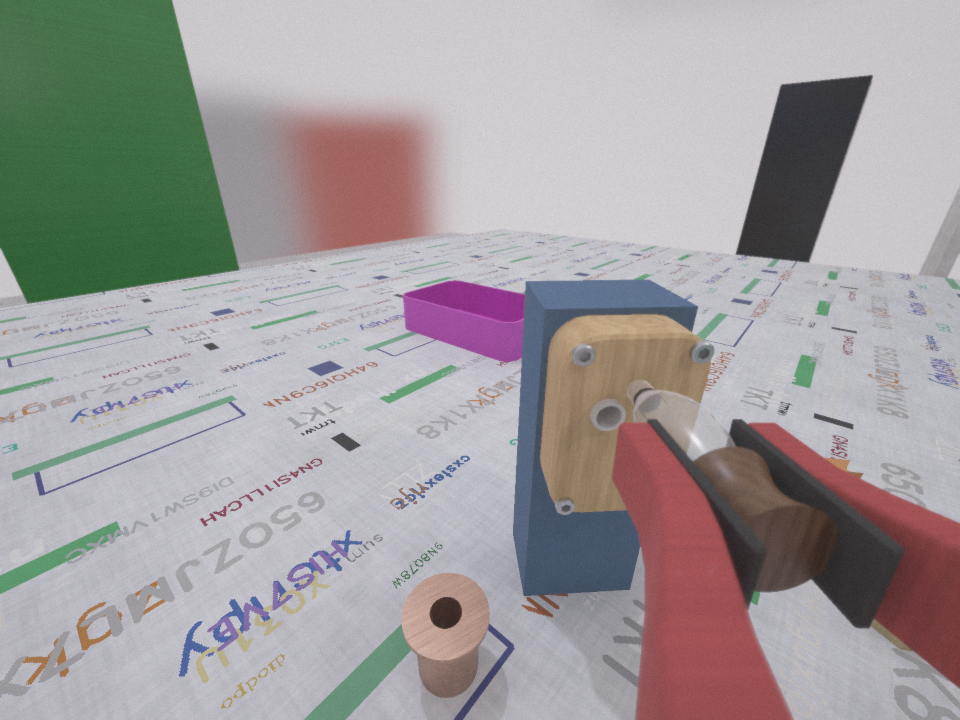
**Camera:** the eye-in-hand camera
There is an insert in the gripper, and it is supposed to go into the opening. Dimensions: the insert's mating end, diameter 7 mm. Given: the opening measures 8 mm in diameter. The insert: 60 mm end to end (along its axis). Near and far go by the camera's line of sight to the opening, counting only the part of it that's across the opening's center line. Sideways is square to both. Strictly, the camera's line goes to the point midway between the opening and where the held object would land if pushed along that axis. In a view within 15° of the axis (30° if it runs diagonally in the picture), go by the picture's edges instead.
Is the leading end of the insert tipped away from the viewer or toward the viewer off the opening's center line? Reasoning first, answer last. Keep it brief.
If it were straight, the insert would be seen about 38° from end-on
It's seen about 32° from end-on
Its rear end leans 38 - 32 = 6° toward the viewer, so its leading end points away from the viewer
Answer: away

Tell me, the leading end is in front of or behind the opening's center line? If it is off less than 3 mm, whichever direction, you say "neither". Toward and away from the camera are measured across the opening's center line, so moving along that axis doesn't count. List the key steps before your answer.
Leading end at (638,390), opening at (609,417)
Gap along the axis ≈ 1.9 mm
Pushed straight in, it lands at (635,387)
Its miss has a component of 10.7 px toward the viewer
Scale that way ≈ 2.67 px/mm
Offset = 10.7 / 2.67 = 4.0 mm
Answer: in front

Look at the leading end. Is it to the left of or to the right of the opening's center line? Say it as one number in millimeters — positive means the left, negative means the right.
-11.7
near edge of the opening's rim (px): (602,408)
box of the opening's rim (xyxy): [596, 406, 621, 427]
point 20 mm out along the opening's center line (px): (635,458)
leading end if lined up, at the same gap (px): (611,420)
